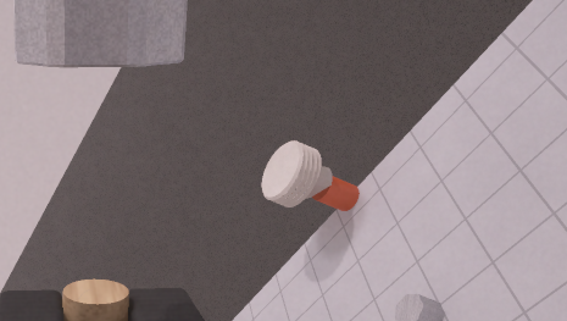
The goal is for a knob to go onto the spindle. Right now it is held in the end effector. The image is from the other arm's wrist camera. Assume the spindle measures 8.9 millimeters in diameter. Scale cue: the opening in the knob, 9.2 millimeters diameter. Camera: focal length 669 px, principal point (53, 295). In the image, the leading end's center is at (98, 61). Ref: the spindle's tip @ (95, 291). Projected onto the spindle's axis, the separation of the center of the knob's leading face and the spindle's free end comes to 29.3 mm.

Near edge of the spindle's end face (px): (95, 304)
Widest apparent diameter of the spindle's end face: 66 px
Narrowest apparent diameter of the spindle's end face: 25 px
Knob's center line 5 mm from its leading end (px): (99, 15)
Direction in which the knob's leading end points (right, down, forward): [0.01, 0.92, 0.39]
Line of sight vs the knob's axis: 86°
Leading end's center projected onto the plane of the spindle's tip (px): (95, 291)
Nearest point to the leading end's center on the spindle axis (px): (98, 61)
